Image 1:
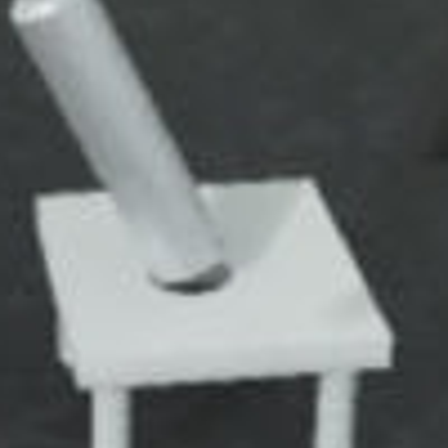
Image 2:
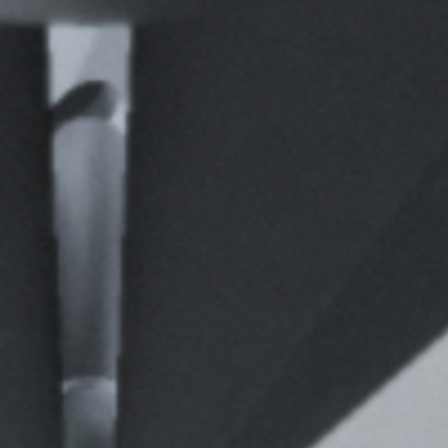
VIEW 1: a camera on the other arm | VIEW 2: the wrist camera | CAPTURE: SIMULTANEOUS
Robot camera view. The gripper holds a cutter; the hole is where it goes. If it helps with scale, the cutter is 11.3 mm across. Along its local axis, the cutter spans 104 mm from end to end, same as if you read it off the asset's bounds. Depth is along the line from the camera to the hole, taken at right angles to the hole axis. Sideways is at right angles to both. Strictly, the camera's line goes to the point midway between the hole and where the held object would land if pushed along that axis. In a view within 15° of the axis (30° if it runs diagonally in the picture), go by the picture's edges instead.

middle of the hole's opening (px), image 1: [189, 273]
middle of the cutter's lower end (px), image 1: [191, 262]
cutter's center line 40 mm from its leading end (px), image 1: [67, 32]
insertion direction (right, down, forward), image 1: [0.02, 0.88, 0.48]
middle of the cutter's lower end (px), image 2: [89, 138]
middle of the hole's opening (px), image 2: [82, 113]
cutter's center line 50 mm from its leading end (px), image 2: [89, 425]
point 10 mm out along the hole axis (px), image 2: [111, 161]
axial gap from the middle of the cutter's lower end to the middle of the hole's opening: 3 mm
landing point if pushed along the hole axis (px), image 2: [81, 124]
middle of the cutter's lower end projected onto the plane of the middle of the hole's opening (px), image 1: [190, 281]
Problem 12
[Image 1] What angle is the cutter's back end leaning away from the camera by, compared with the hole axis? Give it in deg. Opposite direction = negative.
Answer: -3
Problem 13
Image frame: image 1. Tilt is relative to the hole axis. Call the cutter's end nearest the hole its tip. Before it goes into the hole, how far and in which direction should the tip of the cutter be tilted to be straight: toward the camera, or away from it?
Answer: 3° toward the camera
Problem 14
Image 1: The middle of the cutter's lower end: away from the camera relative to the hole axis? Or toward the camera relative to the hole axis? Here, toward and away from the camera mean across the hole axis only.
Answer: toward
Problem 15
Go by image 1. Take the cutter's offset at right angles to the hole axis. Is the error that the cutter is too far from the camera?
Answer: No
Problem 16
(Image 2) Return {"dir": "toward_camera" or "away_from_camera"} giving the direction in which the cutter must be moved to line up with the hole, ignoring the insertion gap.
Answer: {"dir": "toward_camera"}
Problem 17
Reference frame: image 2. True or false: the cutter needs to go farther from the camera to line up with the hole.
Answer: False
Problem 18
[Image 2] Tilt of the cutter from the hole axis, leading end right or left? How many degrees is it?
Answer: right, 24 deg
